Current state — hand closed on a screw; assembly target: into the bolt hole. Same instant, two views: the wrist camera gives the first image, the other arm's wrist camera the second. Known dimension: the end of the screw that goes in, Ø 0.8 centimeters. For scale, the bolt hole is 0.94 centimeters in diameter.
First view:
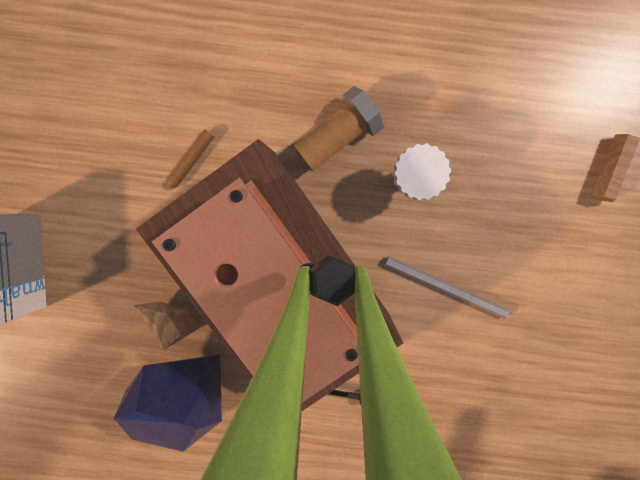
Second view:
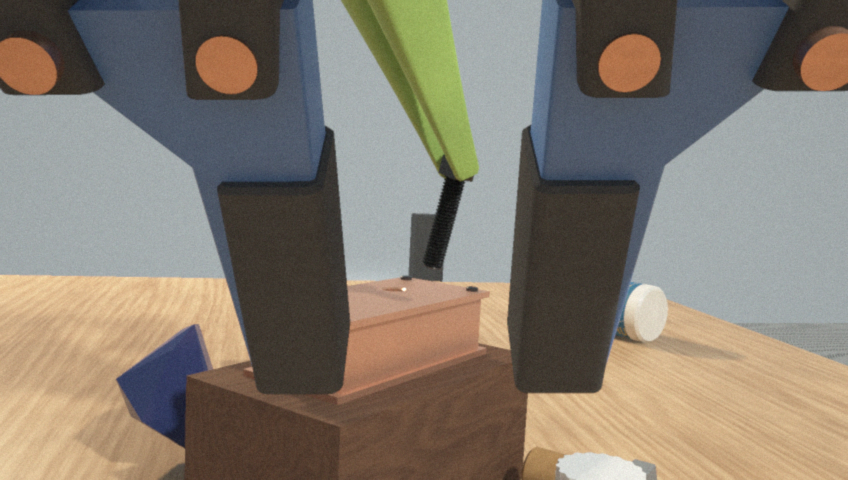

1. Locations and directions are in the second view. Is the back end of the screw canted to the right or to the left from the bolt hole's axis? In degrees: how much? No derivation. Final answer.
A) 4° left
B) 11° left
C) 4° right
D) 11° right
D

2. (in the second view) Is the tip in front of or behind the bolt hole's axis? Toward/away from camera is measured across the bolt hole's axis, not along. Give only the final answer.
In front

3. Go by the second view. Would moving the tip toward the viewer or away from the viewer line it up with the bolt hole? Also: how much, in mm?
32.4 mm away

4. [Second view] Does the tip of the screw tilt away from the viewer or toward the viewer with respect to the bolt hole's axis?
Away
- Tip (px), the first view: (307, 273)
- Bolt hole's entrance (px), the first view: (226, 275)
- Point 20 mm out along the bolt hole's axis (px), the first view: (212, 284)
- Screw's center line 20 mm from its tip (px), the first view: (318, 276)
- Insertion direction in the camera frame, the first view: [0.01, -0.11, 0.99]
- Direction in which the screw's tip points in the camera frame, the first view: [-0.24, 0.01, 0.97]
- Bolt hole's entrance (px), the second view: (393, 289)
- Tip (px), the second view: (432, 265)
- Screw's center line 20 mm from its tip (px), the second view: (445, 215)
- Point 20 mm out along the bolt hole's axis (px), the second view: (395, 241)
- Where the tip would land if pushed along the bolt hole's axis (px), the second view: (430, 306)
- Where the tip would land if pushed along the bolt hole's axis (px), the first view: (309, 266)
